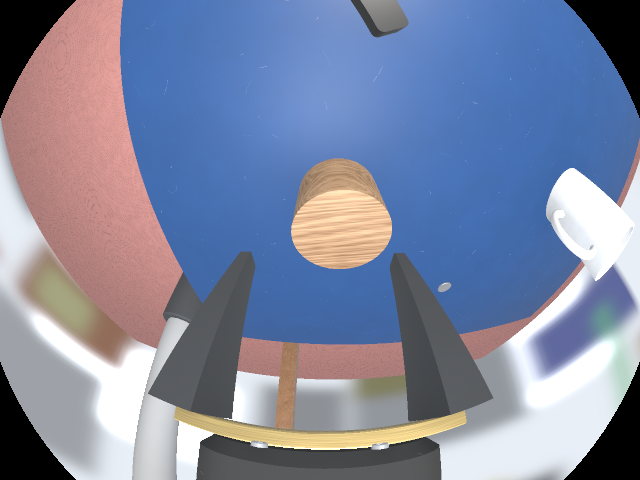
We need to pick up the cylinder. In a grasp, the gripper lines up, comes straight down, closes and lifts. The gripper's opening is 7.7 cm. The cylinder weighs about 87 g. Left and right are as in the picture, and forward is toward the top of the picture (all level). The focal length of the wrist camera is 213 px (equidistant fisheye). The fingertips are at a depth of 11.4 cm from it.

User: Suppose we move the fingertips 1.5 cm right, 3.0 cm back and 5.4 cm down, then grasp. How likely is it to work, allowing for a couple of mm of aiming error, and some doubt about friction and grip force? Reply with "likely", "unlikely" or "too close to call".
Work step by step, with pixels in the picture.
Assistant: Open fingertips: (294, 236) and (386, 237)
Their height above the table: 1.4 cm
Way in: clear.
The fingers overlap it by 3.5 cm from their tips.
They meet a corner or a slope.
That's too steep for friction to hold.
Answer: unlikely

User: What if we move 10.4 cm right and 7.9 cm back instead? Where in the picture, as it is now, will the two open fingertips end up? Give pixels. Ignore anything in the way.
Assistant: (398, 322) and (468, 313)
